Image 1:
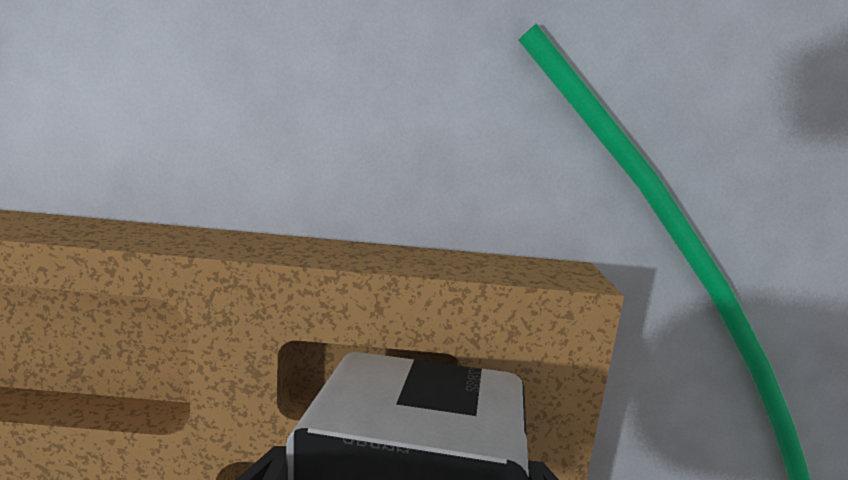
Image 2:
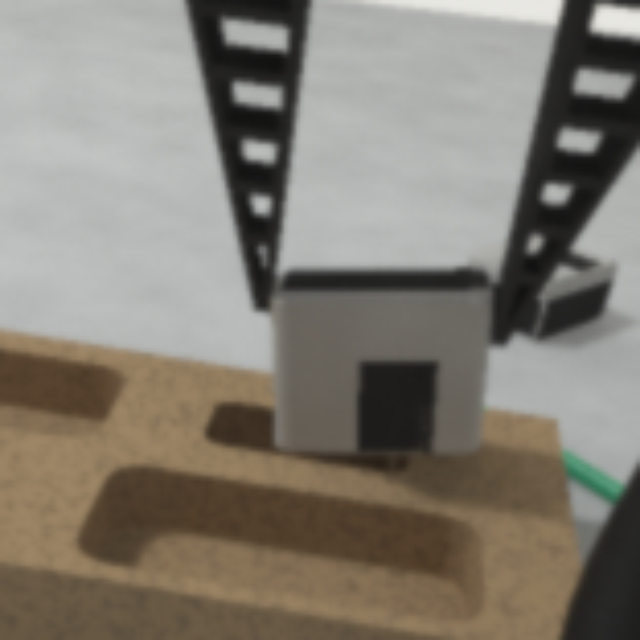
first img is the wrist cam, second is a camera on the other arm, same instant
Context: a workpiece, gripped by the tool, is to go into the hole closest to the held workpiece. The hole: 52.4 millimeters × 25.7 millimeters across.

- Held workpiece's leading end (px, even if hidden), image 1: (428, 400)
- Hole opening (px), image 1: (368, 387)
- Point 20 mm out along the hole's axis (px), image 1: (359, 430)
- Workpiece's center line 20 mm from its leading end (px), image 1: (416, 444)
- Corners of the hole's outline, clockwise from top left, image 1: (277, 338), (464, 355), (454, 433), (276, 418)
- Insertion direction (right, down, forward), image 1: [0.01, -0.26, 0.96]
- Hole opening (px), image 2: (308, 436)
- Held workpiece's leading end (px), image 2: (377, 432)
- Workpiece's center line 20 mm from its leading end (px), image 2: (379, 357)
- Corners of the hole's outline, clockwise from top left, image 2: (217, 398), (409, 430), (406, 476), (200, 442)
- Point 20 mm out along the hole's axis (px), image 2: (319, 363)
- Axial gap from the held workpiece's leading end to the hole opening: 4.1 mm
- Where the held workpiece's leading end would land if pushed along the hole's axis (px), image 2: (374, 446)
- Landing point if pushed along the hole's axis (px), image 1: (428, 392)
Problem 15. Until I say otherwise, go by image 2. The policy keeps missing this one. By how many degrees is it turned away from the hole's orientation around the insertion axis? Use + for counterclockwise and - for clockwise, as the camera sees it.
1.7°
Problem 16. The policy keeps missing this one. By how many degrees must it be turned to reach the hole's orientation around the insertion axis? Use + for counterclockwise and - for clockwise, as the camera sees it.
-1.7°
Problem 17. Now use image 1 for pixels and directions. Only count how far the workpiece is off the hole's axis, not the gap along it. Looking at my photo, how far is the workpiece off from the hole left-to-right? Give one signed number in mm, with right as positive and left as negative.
+17.4 mm
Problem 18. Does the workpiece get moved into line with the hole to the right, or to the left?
left
